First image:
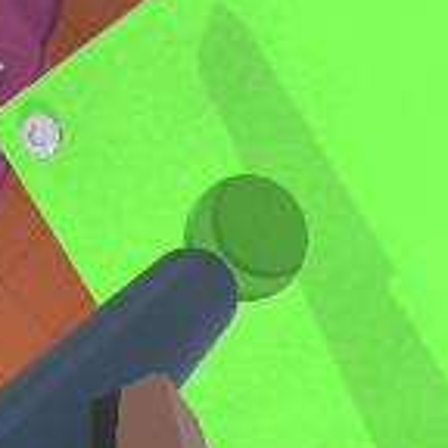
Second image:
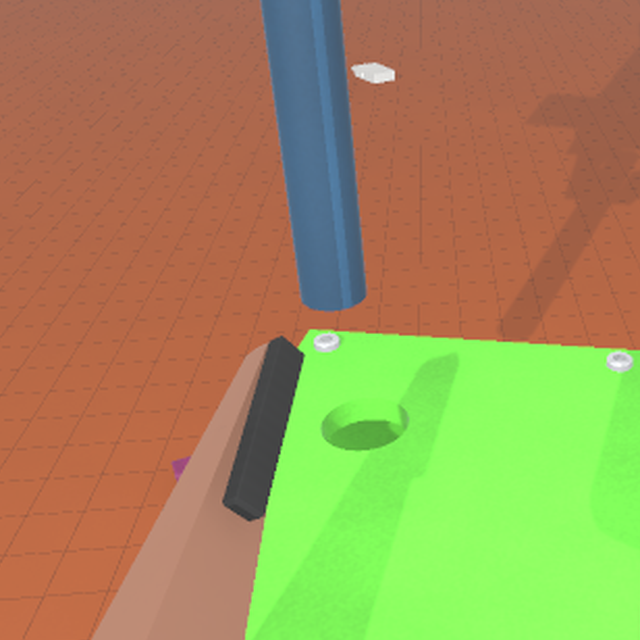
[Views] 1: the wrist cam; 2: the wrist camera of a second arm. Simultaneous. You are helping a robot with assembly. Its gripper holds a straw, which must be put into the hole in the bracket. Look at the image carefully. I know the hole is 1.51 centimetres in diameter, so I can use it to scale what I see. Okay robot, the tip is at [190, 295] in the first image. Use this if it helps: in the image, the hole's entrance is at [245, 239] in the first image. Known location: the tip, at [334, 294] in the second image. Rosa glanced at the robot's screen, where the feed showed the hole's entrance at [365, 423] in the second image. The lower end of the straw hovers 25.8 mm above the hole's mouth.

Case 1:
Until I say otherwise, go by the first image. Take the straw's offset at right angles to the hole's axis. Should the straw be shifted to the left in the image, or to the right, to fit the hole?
It should be shifted to the right.
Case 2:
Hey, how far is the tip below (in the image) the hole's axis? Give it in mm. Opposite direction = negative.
2.2
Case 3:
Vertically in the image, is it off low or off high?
Low
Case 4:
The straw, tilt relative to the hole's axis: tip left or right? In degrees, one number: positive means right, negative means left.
-2
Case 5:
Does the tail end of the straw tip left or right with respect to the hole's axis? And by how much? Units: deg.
Right, 2°
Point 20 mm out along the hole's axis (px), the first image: [211, 266]
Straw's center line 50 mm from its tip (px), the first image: [64, 425]
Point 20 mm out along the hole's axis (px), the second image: [352, 323]
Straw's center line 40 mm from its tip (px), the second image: [304, 33]
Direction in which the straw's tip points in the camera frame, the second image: [-0.02, 0.85, 0.53]
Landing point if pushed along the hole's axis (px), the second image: [351, 426]
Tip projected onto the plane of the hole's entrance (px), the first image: [236, 256]
